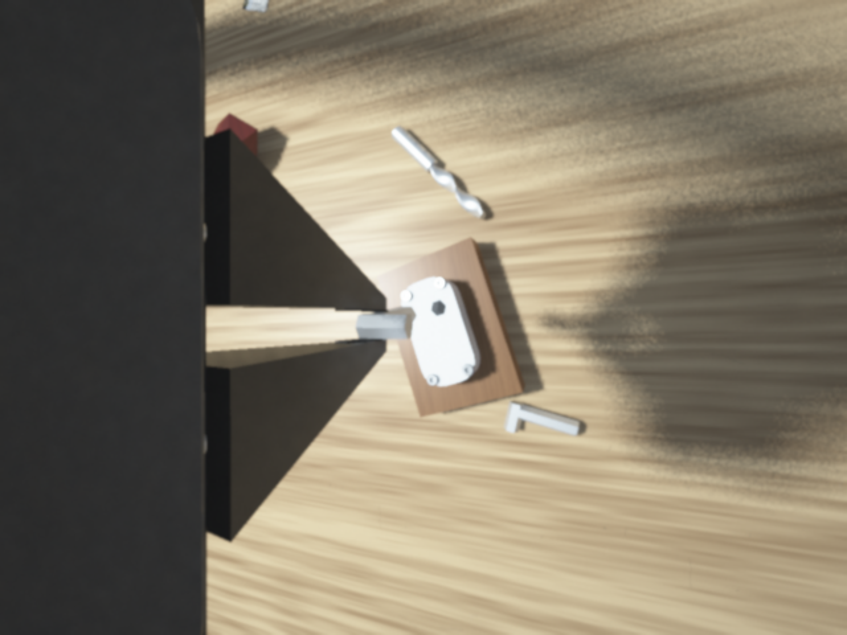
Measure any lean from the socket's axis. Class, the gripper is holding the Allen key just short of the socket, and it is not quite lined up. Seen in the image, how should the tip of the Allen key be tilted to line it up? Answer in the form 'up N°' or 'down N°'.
down 4.8°
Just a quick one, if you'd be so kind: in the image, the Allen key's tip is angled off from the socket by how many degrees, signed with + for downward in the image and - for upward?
-4.8°
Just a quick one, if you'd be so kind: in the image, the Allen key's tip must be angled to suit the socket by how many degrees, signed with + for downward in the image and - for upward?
+4.8°
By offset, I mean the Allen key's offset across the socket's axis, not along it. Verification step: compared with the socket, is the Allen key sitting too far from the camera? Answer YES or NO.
NO
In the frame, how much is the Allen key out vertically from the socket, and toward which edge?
3 mm, toward the bottom edge
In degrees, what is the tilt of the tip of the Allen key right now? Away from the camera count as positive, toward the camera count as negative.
+4.5°
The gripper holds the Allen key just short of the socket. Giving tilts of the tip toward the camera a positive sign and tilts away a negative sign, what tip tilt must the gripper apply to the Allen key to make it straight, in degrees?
+4.5°
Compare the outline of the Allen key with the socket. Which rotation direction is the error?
Clockwise
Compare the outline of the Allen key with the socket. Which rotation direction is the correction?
Counterclockwise
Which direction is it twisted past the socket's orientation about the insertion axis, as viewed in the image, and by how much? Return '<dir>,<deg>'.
clockwise,18.5
